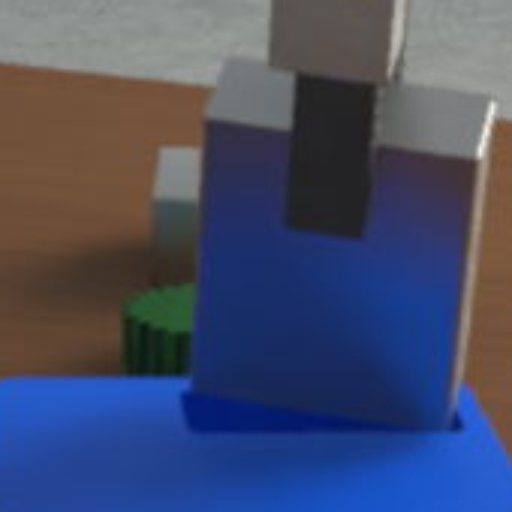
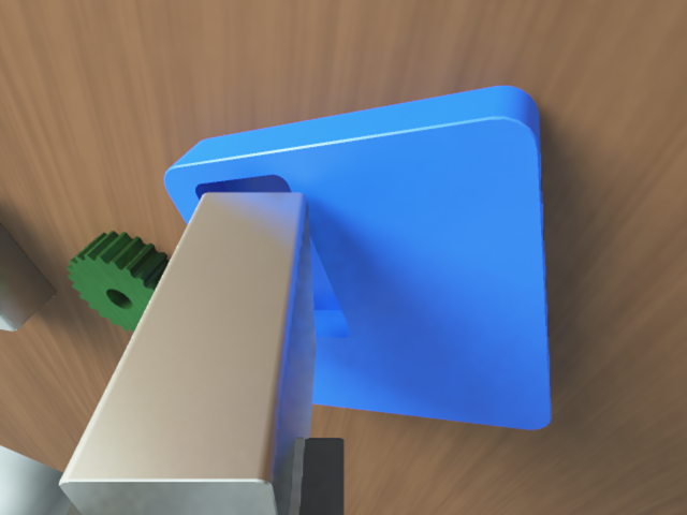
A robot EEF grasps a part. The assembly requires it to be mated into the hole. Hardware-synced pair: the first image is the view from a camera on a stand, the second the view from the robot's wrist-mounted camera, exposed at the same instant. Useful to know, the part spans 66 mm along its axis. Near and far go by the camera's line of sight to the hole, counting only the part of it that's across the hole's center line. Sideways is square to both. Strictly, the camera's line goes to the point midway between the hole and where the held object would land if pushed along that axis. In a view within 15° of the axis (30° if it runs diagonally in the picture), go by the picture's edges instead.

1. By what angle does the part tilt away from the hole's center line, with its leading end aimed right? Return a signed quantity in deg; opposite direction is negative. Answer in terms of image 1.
-1.9
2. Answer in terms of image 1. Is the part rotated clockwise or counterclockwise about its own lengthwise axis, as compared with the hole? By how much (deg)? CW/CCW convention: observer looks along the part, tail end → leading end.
17.1 degrees clockwise
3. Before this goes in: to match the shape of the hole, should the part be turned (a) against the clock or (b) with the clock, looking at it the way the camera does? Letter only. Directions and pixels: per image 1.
a
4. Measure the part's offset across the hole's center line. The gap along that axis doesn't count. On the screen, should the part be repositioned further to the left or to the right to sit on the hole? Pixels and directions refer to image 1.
It should be repositioned further to the left.
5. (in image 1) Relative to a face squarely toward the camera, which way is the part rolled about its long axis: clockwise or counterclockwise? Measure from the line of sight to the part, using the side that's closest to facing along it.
clockwise
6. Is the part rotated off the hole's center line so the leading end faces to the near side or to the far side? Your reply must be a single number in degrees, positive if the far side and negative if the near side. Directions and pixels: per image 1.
18.2
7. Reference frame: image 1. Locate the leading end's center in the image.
[327, 379]
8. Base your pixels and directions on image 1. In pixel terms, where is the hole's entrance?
[320, 410]
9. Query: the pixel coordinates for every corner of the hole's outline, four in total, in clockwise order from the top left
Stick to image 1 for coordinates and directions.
[176, 390], [444, 389], [467, 431], [188, 433]
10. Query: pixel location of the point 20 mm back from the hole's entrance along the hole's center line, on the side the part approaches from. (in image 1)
[324, 318]
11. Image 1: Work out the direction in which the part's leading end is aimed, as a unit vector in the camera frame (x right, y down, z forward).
[-0.07, 0.80, 0.59]
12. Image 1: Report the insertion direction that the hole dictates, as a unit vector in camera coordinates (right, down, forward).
[-0.04, 0.95, 0.31]
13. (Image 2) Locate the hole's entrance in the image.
[278, 268]
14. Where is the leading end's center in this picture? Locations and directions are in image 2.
[266, 281]
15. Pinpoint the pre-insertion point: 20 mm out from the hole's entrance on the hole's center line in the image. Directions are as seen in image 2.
[246, 321]
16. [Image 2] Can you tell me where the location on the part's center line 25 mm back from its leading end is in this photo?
[251, 355]
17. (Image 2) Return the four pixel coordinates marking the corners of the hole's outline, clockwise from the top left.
[190, 184], [283, 172], [353, 338], [275, 334]
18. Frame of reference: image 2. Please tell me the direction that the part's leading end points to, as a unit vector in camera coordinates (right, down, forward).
[0.00, -0.61, 0.79]
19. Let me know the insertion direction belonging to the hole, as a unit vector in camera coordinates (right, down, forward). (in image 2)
[0.30, -0.64, 0.70]
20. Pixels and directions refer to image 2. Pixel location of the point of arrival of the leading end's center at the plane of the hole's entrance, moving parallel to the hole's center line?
[277, 264]
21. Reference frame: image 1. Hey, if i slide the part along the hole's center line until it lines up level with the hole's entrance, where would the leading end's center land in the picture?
[326, 410]
